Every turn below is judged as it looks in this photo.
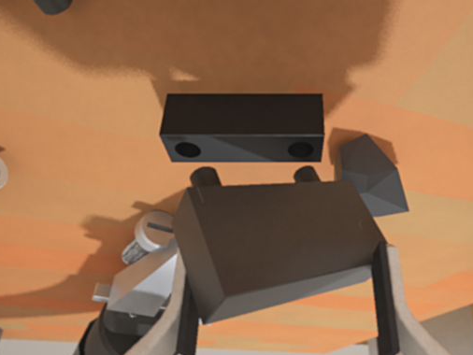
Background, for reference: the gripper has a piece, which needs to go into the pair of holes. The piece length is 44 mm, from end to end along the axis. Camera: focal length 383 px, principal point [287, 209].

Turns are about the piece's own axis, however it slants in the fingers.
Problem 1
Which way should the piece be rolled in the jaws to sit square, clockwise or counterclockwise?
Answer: Counterclockwise

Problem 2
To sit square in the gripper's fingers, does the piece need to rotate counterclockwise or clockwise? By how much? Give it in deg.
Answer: 29° counterclockwise
